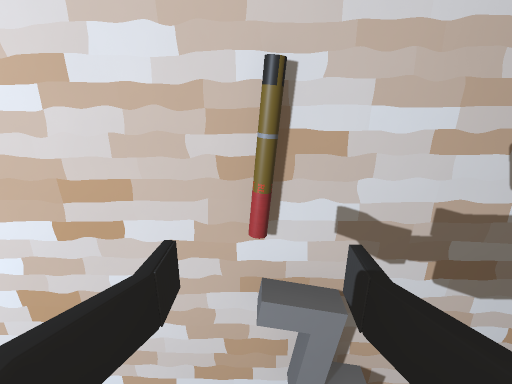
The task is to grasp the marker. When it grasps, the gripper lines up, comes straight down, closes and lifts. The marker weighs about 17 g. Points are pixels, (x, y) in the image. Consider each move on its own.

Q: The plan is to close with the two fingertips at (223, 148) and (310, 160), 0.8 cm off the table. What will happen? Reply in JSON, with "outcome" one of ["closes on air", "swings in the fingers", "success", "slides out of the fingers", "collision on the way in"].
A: {"outcome": "success"}

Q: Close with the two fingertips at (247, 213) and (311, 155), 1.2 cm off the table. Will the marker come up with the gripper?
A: No

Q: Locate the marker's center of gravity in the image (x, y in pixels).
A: (265, 155)

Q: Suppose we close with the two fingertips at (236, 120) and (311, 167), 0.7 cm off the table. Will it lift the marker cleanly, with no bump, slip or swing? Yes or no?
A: Yes

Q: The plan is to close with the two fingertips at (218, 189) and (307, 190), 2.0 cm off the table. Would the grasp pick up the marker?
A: No.

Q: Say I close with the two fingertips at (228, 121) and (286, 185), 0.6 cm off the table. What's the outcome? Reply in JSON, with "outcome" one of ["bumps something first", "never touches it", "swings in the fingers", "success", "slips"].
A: {"outcome": "success"}
